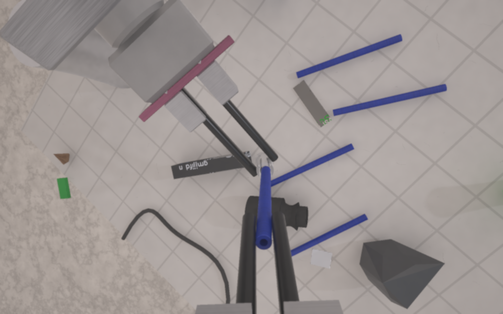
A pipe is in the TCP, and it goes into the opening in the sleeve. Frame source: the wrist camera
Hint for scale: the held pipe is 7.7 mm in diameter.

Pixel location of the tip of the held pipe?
x=265, y=170
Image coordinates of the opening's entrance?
x=265, y=170
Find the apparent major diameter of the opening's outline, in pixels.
11 px
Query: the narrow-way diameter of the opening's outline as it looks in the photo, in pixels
10 px
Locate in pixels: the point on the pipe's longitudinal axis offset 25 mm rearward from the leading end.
x=265, y=180
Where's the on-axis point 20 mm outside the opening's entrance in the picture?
x=265, y=179
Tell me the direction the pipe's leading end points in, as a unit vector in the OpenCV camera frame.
[0.05, -0.24, 0.97]
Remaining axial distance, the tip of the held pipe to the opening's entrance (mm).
Unclear at this size: roughly 0 to 26 mm. A closer look would settle it.
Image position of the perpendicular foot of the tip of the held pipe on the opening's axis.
x=265, y=173
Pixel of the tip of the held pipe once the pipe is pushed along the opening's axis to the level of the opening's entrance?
x=265, y=167
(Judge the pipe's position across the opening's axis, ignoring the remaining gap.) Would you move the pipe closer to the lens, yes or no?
No
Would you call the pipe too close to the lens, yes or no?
Yes
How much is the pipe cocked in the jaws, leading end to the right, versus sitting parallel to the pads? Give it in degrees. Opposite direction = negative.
2
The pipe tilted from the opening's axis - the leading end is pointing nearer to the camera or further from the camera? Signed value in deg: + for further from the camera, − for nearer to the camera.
3
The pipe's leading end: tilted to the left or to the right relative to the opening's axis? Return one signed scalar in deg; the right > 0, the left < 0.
2
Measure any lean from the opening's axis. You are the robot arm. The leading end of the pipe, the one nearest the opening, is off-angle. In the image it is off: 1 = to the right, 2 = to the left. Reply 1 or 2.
1
